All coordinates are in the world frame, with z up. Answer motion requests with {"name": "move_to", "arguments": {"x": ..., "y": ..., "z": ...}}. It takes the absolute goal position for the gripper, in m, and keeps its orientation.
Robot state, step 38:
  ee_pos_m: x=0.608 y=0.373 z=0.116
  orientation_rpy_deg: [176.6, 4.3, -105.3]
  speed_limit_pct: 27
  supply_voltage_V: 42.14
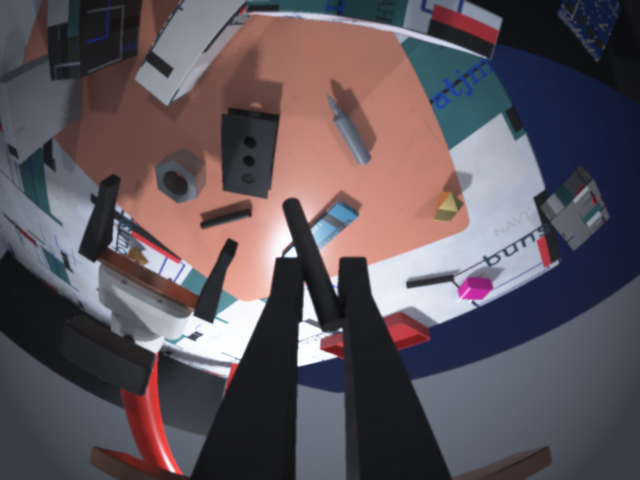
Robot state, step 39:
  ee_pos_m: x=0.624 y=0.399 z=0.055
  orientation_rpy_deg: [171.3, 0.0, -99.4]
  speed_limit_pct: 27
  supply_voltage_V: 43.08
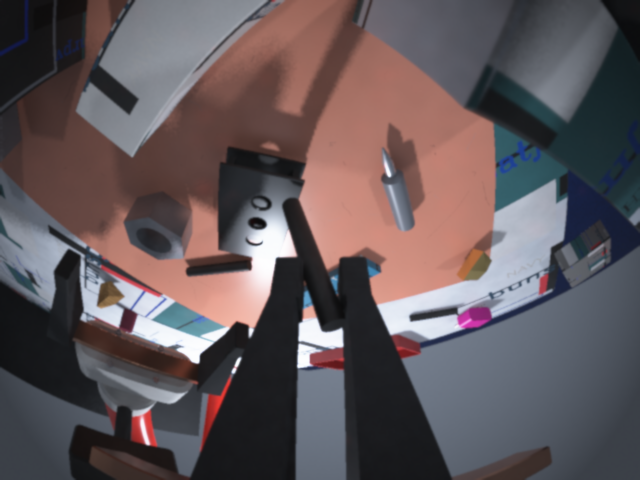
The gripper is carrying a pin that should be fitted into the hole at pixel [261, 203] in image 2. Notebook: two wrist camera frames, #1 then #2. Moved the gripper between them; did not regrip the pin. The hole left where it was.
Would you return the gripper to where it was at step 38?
{"name": "move_to", "arguments": {"x": 0.608, "y": 0.373, "z": 0.116}}
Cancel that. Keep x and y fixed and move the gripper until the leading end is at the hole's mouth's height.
{"name": "move_to", "arguments": {"x": 0.624, "y": 0.399, "z": 0.049}}
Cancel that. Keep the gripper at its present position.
{"name": "move_to", "arguments": {"x": 0.624, "y": 0.399, "z": 0.055}}
